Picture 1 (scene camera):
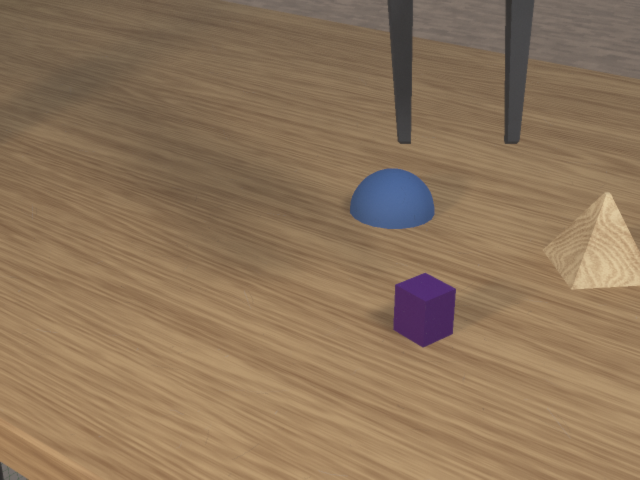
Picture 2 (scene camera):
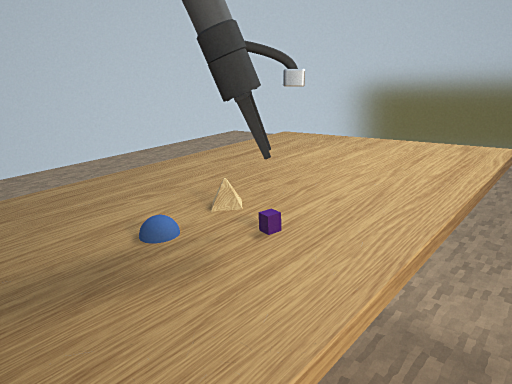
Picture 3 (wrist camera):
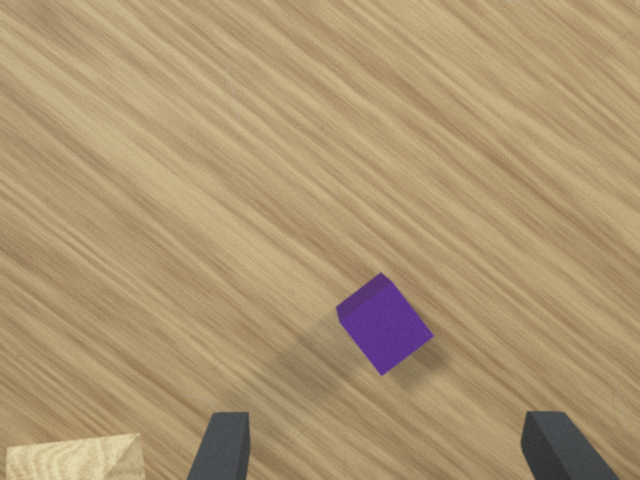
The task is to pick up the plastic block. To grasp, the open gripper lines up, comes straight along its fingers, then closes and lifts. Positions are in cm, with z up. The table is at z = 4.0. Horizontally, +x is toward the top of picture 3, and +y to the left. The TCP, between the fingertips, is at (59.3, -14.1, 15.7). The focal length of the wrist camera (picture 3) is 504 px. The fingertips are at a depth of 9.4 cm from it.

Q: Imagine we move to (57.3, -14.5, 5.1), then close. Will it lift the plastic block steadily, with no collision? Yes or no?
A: No

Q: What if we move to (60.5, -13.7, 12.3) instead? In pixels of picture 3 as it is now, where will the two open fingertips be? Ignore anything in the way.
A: (252, 325) and (454, 325)

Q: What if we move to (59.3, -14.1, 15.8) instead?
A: (248, 430) and (525, 429)
